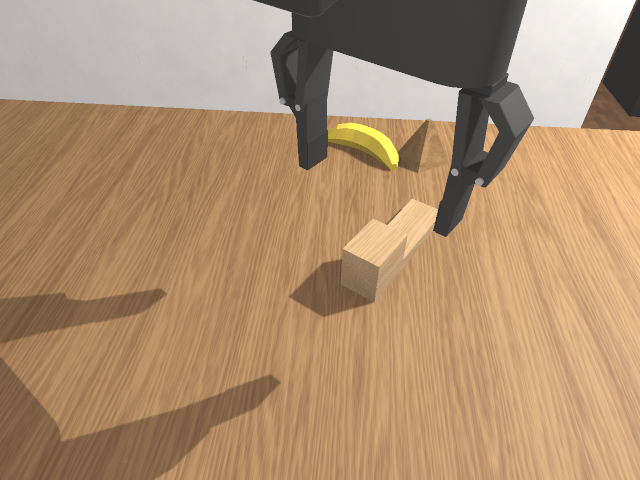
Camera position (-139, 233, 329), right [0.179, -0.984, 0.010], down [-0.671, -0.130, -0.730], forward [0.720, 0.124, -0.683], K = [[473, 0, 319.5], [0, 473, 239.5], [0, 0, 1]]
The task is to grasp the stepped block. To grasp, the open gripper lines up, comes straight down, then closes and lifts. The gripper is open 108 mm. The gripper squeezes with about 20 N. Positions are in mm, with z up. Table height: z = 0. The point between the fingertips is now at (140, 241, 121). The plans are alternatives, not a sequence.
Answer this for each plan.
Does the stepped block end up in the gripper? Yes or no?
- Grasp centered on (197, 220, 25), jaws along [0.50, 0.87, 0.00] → Yes
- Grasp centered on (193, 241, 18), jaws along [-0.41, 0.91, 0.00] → No
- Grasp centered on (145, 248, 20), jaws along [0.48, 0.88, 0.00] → Yes
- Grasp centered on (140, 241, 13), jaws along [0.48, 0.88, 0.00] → Yes
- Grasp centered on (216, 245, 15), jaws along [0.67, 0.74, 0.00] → No
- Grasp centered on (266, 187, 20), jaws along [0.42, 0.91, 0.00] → No
